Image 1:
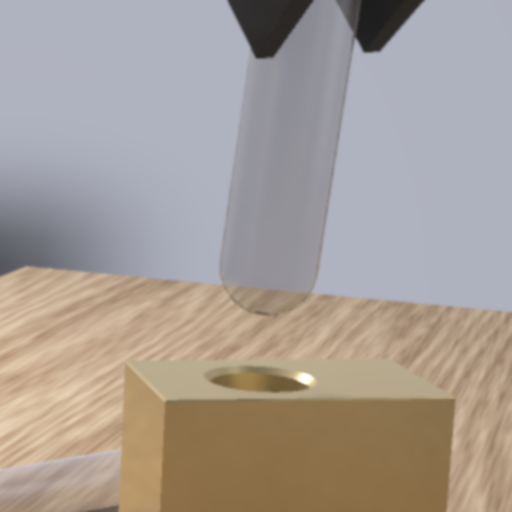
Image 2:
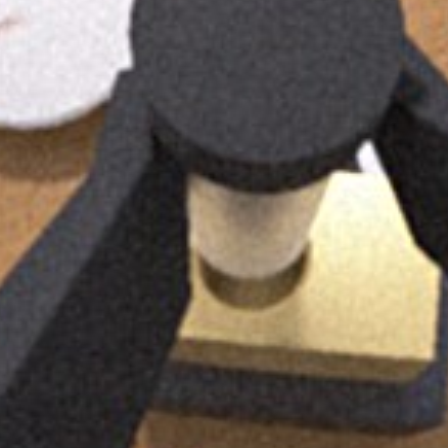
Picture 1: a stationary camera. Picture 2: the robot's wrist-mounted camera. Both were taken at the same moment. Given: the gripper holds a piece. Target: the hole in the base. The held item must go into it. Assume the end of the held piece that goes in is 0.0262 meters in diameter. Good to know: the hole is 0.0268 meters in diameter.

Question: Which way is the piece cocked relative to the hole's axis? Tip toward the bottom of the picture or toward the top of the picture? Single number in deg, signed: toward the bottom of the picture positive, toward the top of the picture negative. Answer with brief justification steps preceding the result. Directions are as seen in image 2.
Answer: Tip at (249, 229)
50 mm back along its center line: (255, 171)
If it were straight, that would be at (235, 154)
The difference has a component of 17.2 px toward the bottom of the picture
At about 5.44 px/mm, that's 17.2 / 5.44 = 3.2 mm
Its upper end leans asin(3.2 / 50) = 4° that way, so its tip points toward the top of the picture
So: -4
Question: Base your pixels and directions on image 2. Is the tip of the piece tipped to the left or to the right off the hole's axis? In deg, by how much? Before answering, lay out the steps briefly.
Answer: Tip at (249, 229)
50 mm back along its center line: (255, 171)
If it were straight, that would be at (235, 154)
The difference has a component of 18.6 px to the right
At about 5.72 px/mm, that's 18.6 / 5.72 = 3.3 mm
Its upper end leans asin(3.3 / 50) = 4° that way, so its tip points to the left
So: Left, 4 degrees
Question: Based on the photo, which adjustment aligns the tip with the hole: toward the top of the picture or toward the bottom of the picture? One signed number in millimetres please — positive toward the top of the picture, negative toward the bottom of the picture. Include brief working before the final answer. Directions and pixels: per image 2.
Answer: Tip at (249, 229), hole at (251, 255)
Gap along the axis ≈ 17.4 mm
Pushed straight in, it lands at (252, 247)
Its miss has a component of 8.0 px toward the top of the picture
Scale that way ≈ 4.01 px/mm
Offset = 8.0 / 4.01 = 2.0 mm
So: -2.0
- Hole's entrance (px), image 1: (259, 378)
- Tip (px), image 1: (261, 313)
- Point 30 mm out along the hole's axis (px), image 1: (266, 269)
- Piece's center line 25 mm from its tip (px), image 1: (275, 222)
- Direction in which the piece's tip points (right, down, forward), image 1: [-0.11, 0.97, 0.22]
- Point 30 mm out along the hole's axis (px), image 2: (245, 222)
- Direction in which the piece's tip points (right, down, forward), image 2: [0.10, 0.38, 0.92]
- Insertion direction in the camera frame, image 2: [0.17, 0.44, 0.88]
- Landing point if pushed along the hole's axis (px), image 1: (257, 376)
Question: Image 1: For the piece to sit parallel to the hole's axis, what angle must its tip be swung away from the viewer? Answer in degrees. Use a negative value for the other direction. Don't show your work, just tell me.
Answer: -1
